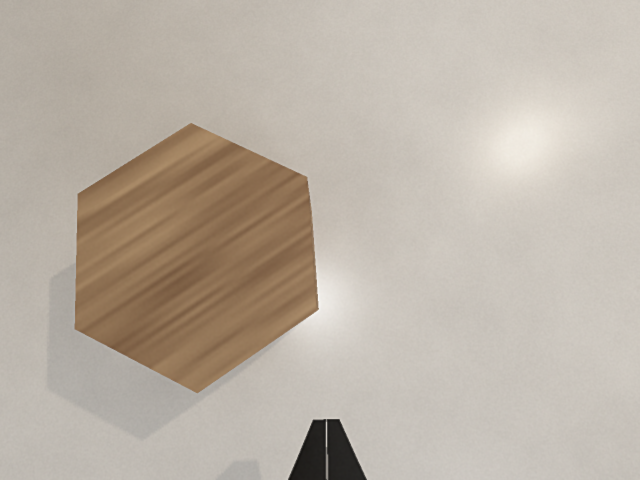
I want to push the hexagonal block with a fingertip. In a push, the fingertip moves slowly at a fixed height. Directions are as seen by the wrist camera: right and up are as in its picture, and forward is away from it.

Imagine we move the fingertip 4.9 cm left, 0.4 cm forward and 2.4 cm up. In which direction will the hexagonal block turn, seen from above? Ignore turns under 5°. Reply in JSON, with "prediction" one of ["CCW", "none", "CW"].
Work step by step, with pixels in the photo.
The push goes from [326, 446] to [118, 334].
In the photo, it goes mostly left.
The center of mass is at [214, 259]. Projected to the push's height, it's at [200, 253].
The push's line passes below the center of mass.
Pushing left, below the center of mass, turns it clockwise.
Answer: {"prediction": "CW"}
